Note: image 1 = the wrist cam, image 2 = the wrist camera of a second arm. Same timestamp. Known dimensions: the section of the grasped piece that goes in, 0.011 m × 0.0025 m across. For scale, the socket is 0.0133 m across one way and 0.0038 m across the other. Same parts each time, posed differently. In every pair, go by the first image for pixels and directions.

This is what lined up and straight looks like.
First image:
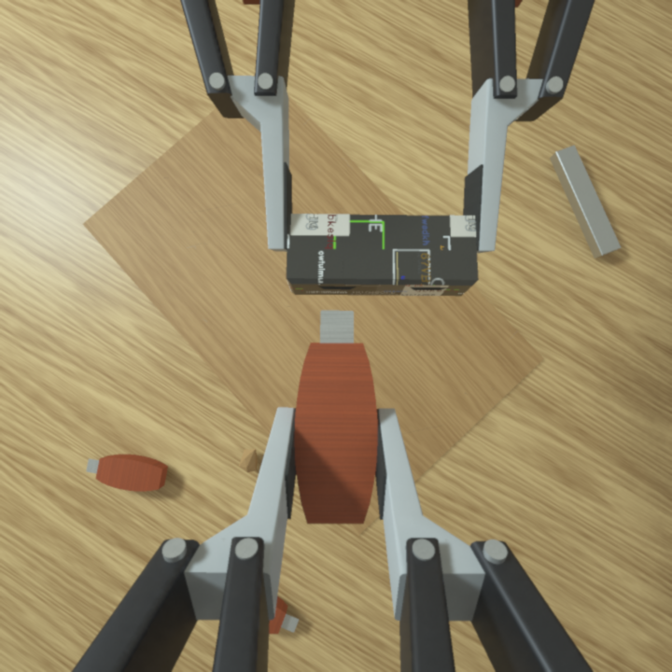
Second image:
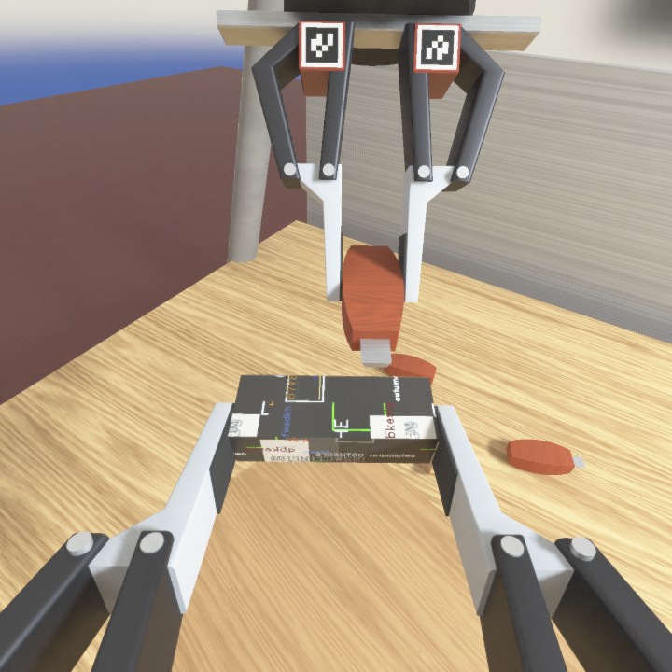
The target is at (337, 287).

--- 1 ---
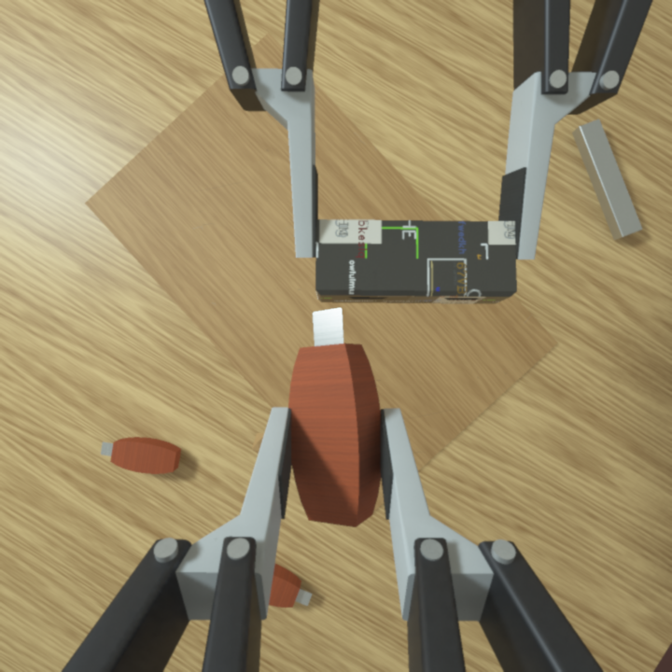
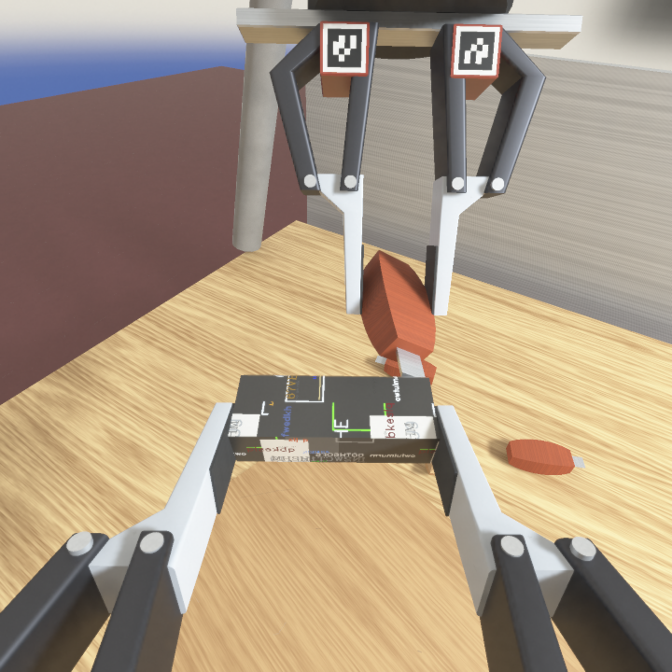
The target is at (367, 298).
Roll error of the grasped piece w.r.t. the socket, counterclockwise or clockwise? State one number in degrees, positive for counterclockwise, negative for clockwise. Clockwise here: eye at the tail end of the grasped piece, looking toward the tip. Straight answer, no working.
30.7
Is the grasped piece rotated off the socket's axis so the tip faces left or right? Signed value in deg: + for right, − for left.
-3.9
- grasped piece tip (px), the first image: (328, 310)

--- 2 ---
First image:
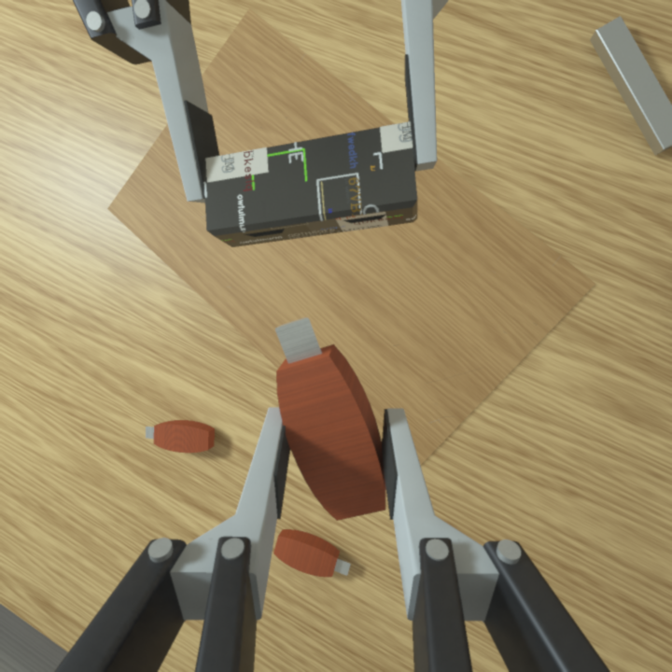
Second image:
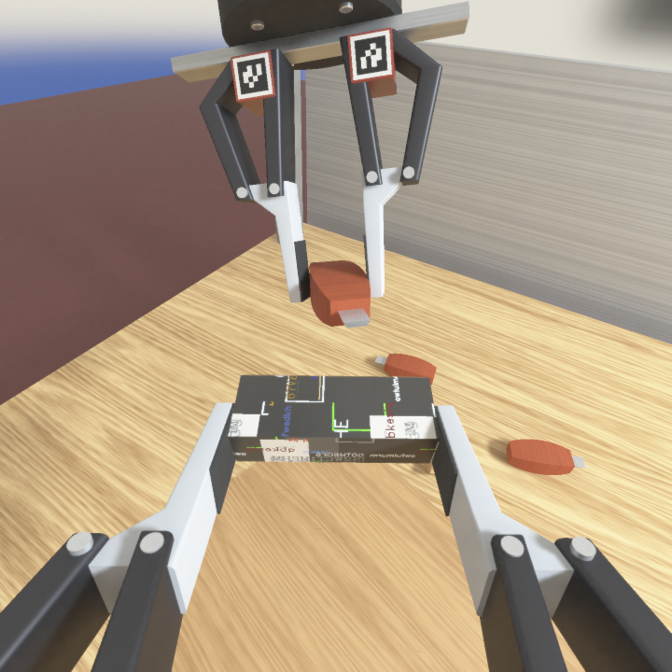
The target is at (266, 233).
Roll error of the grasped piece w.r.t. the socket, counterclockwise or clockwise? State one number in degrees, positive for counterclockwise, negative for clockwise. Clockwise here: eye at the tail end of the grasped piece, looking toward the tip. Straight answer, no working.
0.3
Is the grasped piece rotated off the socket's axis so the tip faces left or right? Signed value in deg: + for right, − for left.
-17.0
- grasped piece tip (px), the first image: (292, 322)

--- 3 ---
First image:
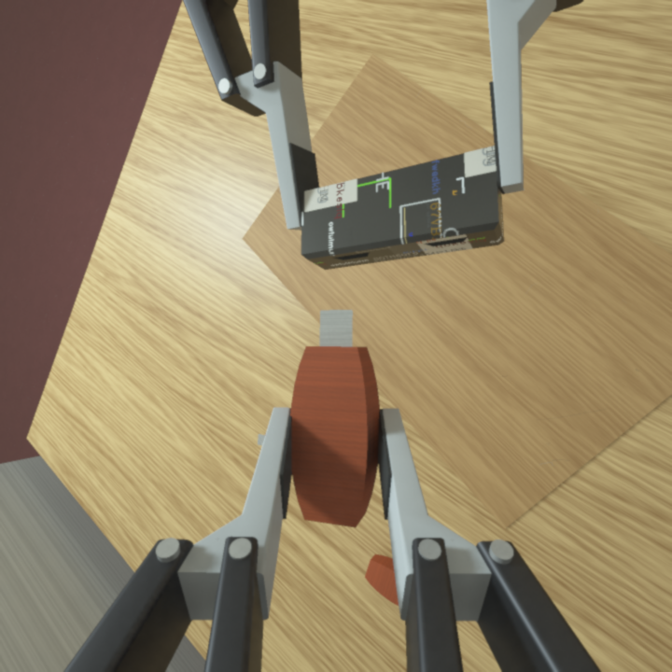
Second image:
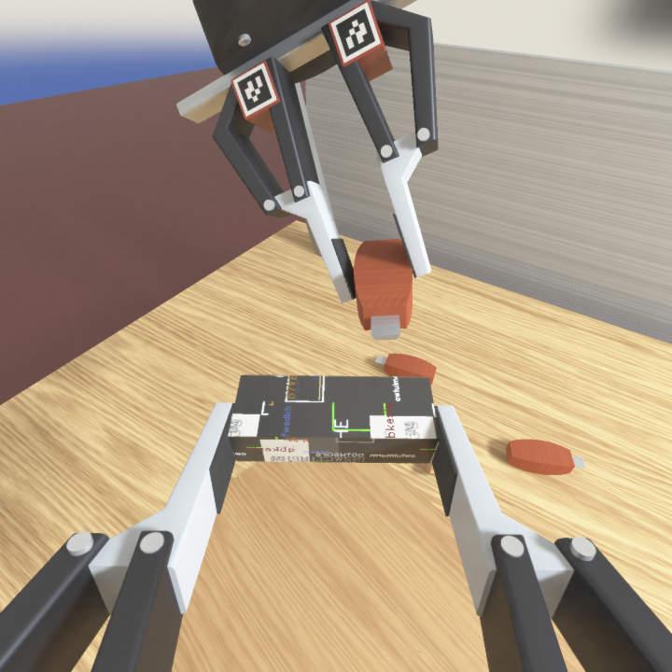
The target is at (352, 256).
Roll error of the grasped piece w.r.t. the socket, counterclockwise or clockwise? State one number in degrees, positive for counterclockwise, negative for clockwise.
-7.3
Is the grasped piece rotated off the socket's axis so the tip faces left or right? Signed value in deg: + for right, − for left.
0.1
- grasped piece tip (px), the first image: (337, 310)
